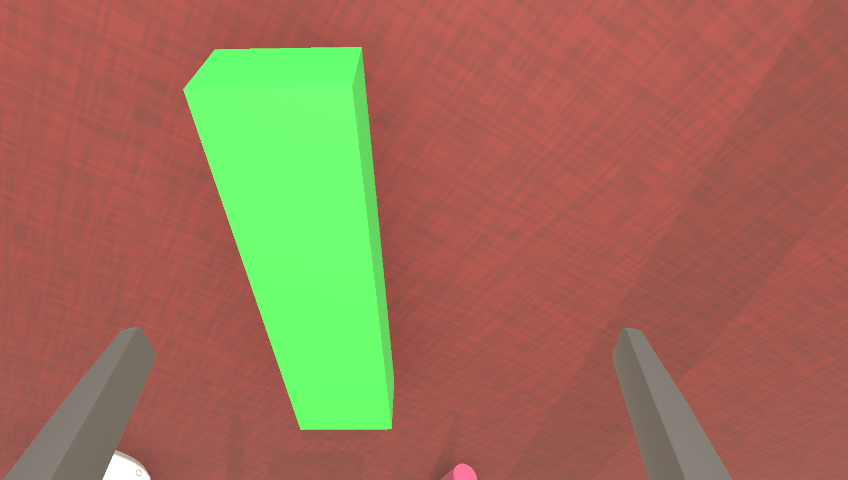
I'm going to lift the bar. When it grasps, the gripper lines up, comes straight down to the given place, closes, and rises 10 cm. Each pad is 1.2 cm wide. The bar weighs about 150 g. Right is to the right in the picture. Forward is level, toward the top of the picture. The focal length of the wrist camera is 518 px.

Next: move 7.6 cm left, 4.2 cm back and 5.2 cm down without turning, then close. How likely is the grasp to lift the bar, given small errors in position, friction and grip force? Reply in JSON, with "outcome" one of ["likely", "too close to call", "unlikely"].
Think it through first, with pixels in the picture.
Open fingertips: (36, 297) and (335, 297)
Their height above the table: 1.9 cm
Way in: a finger hits the bar at (334, 319).
Answer: {"outcome": "unlikely"}
